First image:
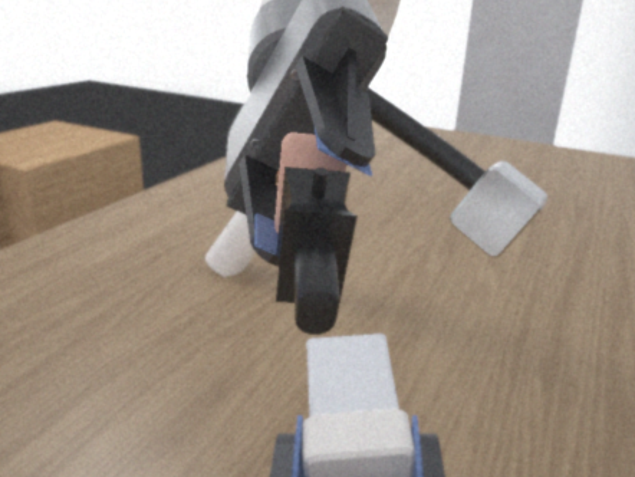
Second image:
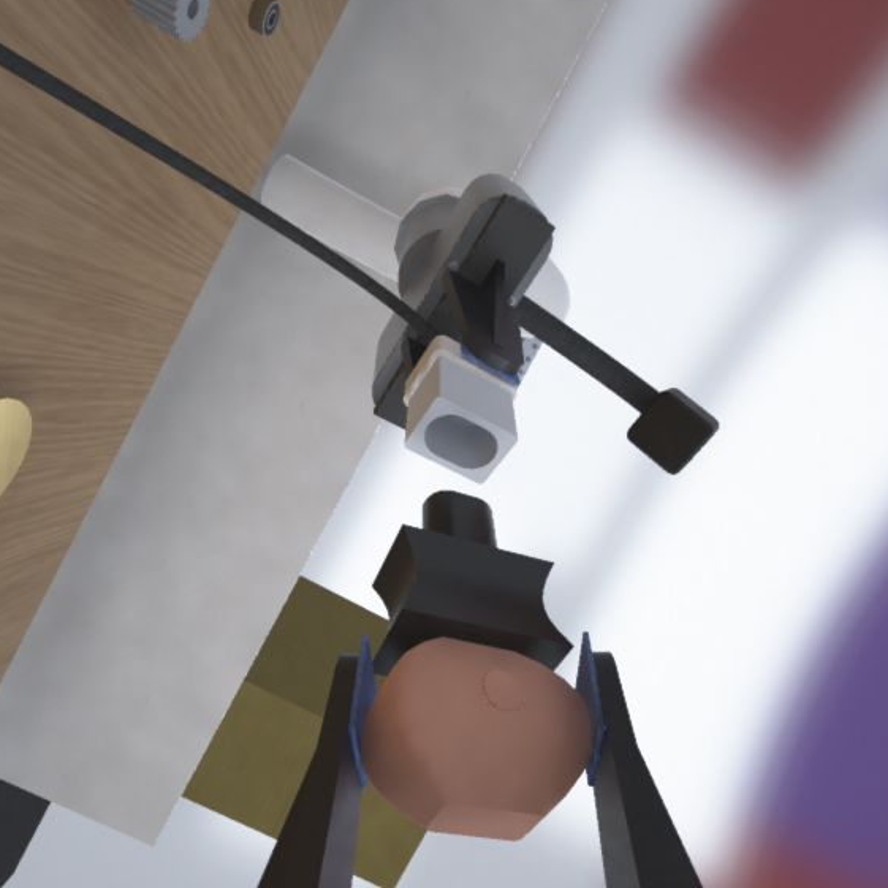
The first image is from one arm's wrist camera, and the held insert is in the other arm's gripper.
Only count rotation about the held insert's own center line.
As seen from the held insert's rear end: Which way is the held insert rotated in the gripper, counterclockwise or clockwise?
Clockwise
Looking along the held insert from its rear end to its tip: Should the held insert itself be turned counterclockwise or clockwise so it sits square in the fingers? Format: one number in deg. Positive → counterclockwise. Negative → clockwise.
24.2
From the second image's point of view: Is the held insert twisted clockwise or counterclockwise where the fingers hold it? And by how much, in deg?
Clockwise, 24.2 degrees
